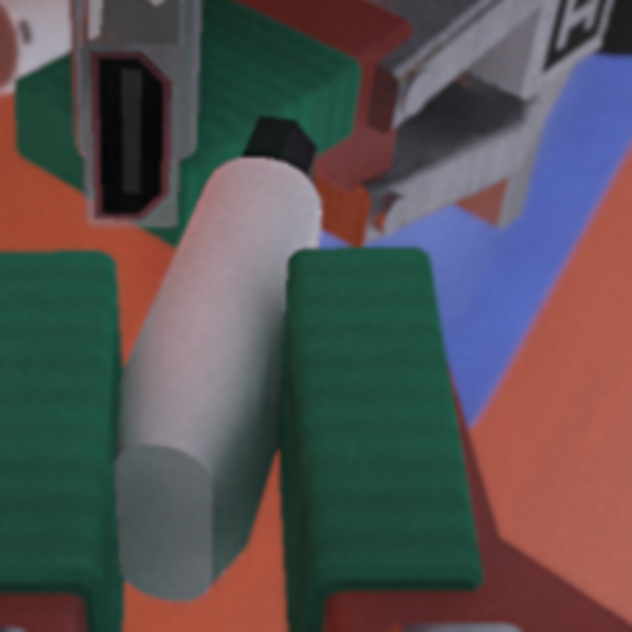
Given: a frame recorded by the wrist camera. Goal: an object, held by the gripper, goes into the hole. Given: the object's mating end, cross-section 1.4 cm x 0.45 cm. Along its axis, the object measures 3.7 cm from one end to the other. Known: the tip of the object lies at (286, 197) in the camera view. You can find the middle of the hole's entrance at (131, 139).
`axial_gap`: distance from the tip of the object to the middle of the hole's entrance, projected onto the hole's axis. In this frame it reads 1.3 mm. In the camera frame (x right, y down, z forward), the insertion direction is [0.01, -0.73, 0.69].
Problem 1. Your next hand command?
Swing the object's back end 14° right and 6° away from the camera, pivoting on its tip. Twist it 2° clockwise, as seen from its back end. Shift the object 11.8 mm left and 4.7 mm towards the camera. Then slide it straight in.
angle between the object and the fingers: 15°
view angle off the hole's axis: 36°
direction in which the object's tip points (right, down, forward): [0.25, -0.64, 0.73]
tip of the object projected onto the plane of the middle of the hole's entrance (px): (285, 187)
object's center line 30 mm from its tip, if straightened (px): (304, 492)
